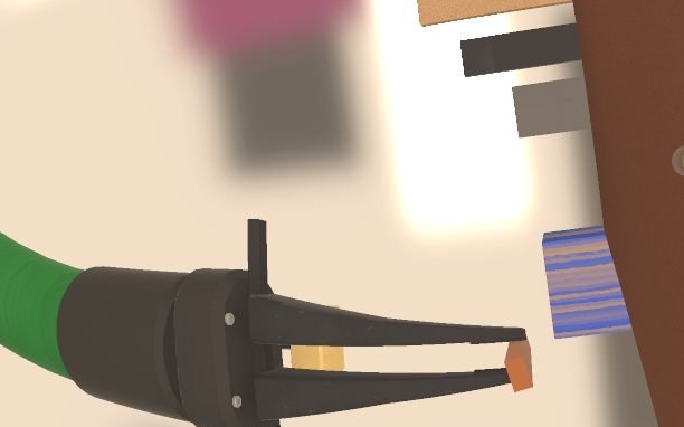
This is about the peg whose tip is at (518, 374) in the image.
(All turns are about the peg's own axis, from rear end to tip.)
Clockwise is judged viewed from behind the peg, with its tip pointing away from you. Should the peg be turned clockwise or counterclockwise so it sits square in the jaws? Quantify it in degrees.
counterclockwise, 12.6°
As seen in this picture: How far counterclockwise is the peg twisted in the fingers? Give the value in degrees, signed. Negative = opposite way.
12.6
